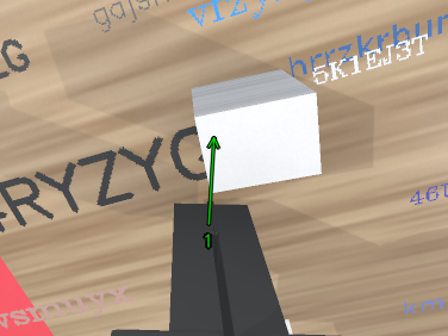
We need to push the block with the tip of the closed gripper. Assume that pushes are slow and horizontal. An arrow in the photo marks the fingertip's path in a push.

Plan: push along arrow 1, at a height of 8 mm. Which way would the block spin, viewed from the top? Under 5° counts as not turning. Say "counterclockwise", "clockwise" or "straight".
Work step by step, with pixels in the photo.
The push goes from (208, 224) to (214, 137).
In the photo, it goes mostly up.
The center of mass is at (248, 126). Projected to the push's height, it's at (245, 120).
The push's line passes left of the center of mass.
Pushing up, left of the center of mass, turns it clockwise.
Answer: clockwise
